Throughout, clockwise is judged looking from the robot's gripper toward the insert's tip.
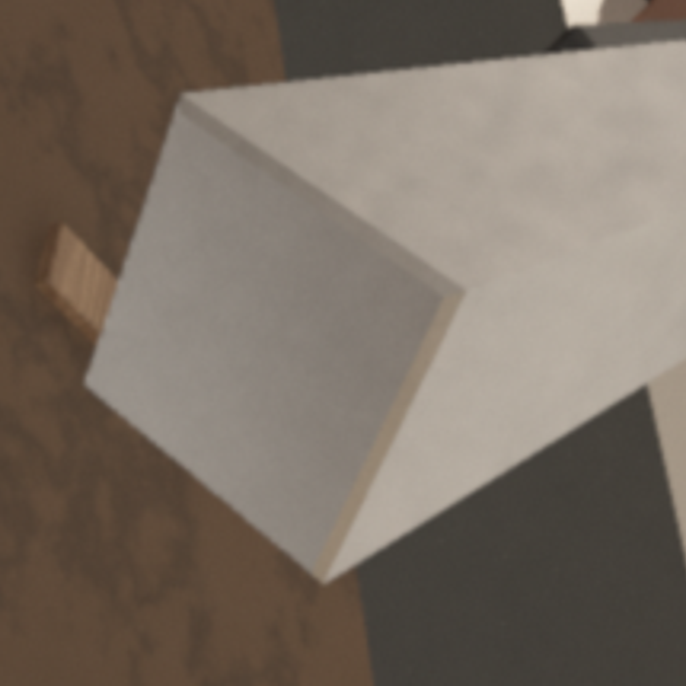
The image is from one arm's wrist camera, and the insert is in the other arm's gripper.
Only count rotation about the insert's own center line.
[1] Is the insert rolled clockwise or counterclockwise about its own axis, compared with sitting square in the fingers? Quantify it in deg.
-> clockwise, 19.5 degrees
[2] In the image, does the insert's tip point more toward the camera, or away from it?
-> toward
